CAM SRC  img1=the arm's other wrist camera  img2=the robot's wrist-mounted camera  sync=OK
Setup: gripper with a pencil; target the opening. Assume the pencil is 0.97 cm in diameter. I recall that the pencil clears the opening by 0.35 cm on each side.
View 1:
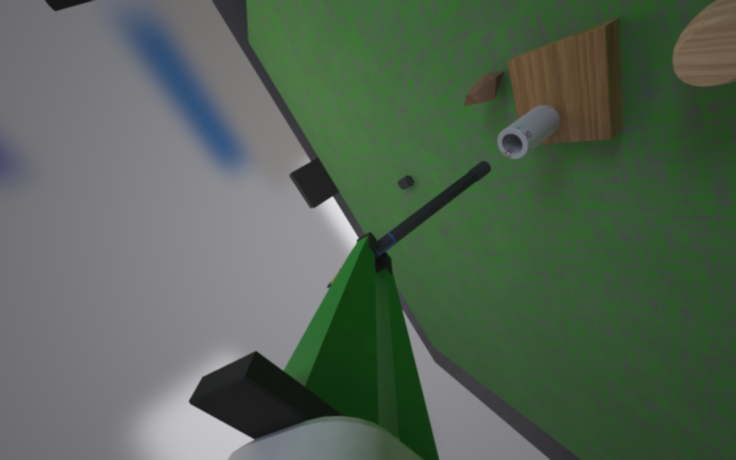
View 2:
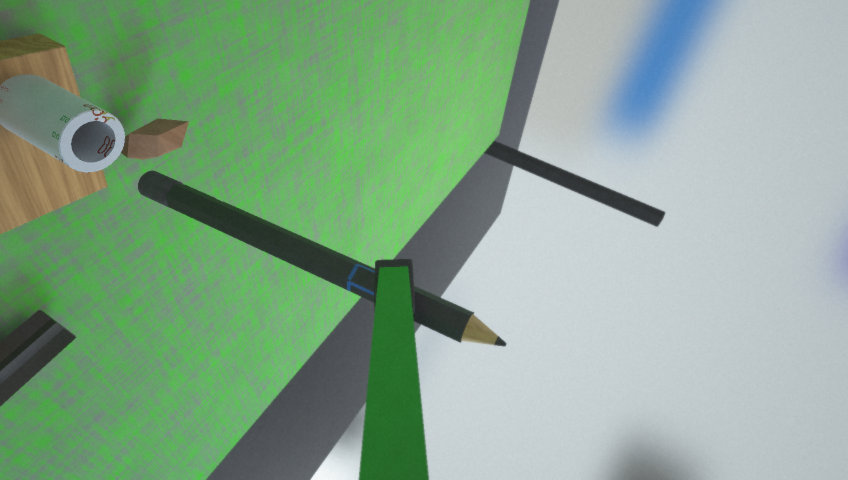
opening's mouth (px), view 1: (511, 144)
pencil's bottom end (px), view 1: (486, 166)
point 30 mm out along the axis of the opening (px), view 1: (485, 163)
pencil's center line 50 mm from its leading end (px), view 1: (434, 206)
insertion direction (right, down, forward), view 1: [0.78, -0.55, 0.30]
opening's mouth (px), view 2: (94, 142)
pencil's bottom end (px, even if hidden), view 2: (148, 182)
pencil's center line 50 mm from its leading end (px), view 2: (260, 233)
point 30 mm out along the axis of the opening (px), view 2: (148, 173)
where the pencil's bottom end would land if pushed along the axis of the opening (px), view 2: (84, 146)
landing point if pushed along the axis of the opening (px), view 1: (516, 143)
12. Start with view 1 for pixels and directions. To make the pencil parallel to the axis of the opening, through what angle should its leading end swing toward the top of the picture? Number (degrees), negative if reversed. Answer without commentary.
-1
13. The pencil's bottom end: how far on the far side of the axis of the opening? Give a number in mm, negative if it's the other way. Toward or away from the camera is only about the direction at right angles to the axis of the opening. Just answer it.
-3.4
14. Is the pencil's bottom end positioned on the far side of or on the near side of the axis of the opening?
near side
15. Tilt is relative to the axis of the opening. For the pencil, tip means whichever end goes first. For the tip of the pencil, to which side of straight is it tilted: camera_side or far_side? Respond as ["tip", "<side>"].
["tip", "camera_side"]
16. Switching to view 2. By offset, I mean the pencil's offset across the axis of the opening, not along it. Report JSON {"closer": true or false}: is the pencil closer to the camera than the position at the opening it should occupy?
{"closer": true}
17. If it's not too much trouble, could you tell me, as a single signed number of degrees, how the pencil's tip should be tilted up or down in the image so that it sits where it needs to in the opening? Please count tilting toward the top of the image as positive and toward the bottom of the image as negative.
+4°
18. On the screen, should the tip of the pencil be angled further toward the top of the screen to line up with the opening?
Yes
